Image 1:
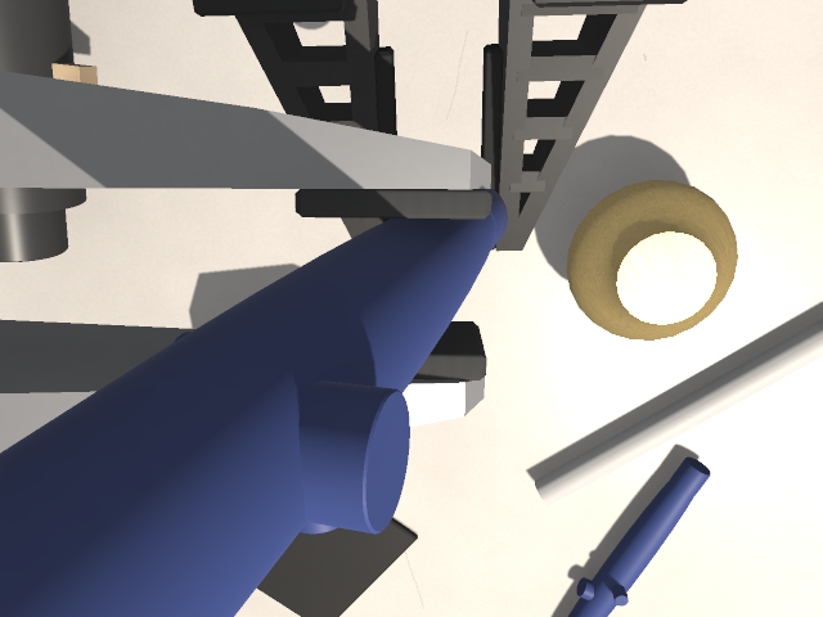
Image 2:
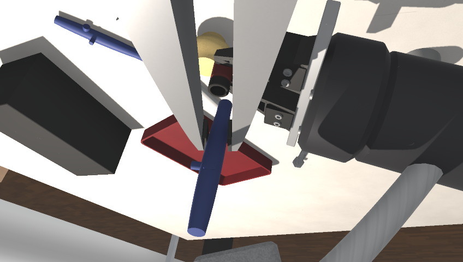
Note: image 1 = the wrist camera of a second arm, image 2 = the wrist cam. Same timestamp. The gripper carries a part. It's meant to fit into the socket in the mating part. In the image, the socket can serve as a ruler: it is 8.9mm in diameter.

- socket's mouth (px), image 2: [218, 91]
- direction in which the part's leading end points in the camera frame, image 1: [0.28, -0.32, 0.91]
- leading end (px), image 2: [225, 104]
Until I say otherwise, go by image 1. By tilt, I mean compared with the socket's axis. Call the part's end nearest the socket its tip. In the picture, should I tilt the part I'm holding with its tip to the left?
Yes
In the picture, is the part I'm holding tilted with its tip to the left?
No
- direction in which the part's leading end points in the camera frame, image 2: [0.14, -0.70, 0.70]
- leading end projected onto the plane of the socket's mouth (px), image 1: [472, 207]
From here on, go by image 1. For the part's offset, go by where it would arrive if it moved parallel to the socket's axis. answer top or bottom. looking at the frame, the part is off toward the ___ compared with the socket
top
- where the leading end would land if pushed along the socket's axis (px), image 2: [227, 96]
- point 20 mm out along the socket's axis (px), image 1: [440, 299]
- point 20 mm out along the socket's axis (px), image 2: [211, 121]
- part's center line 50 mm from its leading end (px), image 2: [209, 175]
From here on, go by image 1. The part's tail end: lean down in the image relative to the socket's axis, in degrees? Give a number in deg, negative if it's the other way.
-1
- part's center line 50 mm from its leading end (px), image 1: [265, 407]
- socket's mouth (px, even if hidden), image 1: [440, 247]
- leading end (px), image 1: [474, 216]
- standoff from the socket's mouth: 5 mm
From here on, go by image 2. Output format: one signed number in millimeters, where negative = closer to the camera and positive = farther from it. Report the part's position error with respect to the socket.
3
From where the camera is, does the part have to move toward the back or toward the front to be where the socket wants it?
front
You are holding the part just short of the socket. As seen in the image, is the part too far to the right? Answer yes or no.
Yes
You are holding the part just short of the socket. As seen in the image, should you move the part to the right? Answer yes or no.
No
